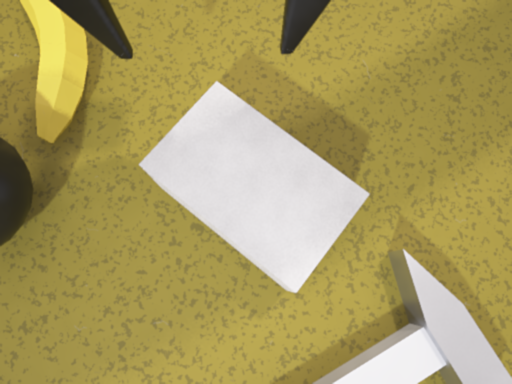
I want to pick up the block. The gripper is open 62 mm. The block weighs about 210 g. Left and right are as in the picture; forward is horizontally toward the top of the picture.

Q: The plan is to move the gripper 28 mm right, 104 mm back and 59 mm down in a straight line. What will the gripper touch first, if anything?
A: The block
